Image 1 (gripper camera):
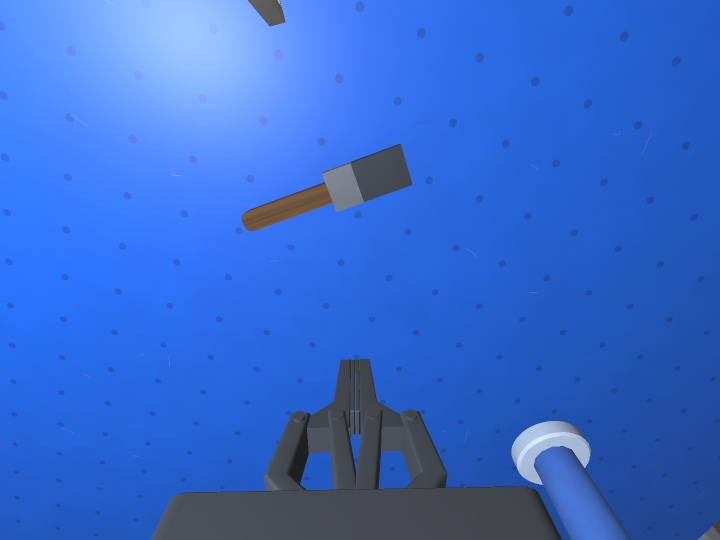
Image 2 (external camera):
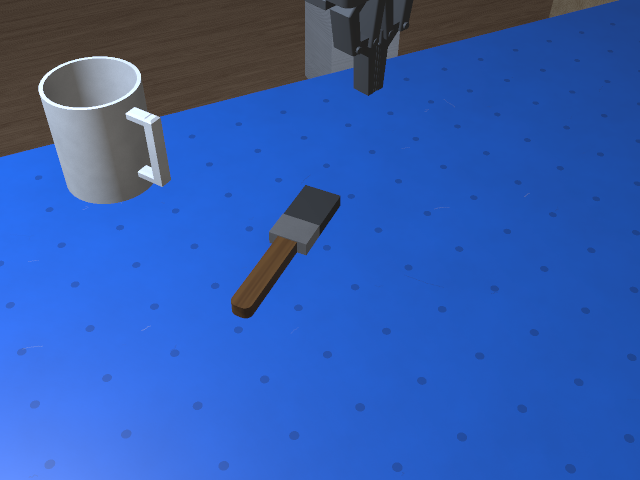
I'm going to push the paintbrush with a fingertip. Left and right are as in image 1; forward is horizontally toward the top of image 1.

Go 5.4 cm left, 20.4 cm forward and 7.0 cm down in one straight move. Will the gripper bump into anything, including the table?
No.
